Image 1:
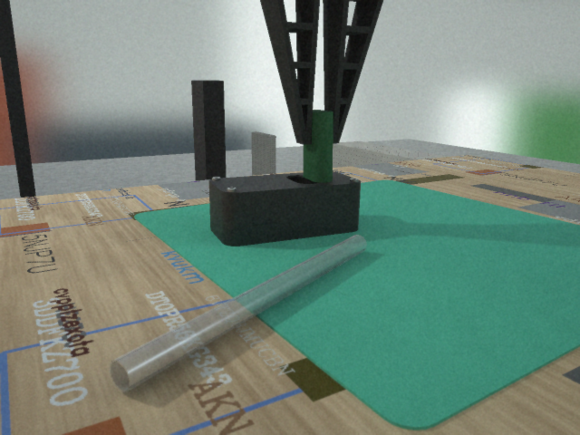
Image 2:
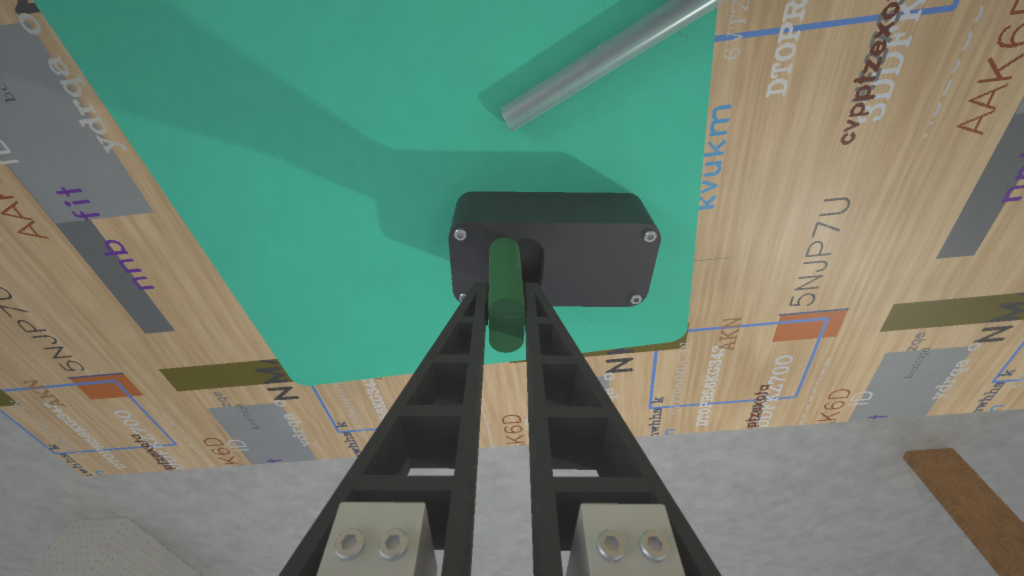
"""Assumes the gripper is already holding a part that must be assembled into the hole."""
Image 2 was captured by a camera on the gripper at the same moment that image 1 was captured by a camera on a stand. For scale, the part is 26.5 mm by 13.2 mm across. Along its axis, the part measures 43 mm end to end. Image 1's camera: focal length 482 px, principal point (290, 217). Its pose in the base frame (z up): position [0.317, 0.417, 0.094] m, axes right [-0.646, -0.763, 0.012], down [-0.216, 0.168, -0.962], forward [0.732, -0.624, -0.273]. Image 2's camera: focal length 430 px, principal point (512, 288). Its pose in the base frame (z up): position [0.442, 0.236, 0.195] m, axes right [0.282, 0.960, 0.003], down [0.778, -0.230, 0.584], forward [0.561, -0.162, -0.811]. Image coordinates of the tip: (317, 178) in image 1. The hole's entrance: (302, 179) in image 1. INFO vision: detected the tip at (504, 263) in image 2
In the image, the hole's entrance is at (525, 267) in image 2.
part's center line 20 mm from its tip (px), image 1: (317, 147)
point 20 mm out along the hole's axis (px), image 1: (303, 148)
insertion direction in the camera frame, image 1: [-0.01, 0.96, 0.27]
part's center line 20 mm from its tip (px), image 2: (505, 289)
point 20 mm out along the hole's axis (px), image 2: (526, 294)
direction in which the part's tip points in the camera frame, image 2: [-0.04, -0.59, 0.81]
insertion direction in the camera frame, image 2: [0.00, -0.58, 0.81]
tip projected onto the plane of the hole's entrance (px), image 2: (504, 263)
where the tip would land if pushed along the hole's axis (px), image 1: (317, 179)
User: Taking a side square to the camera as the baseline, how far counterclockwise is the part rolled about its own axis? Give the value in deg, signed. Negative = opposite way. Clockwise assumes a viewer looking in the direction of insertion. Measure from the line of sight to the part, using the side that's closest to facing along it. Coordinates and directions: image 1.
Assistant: 26
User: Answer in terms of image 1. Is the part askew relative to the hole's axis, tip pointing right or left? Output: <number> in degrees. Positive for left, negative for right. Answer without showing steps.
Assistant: -2
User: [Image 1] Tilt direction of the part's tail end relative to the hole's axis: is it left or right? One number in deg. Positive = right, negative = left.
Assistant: -2
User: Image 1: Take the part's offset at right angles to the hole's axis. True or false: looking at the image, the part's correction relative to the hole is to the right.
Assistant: False
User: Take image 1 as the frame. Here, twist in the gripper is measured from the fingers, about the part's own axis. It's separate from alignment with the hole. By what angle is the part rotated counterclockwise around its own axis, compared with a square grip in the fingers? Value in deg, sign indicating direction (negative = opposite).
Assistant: 0
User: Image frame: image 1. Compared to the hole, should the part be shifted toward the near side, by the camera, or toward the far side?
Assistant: Toward the near side, 2.0 mm.
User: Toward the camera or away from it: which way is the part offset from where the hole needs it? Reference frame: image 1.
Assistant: Away
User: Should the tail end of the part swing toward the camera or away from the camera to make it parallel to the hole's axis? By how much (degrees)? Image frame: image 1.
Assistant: 1° away
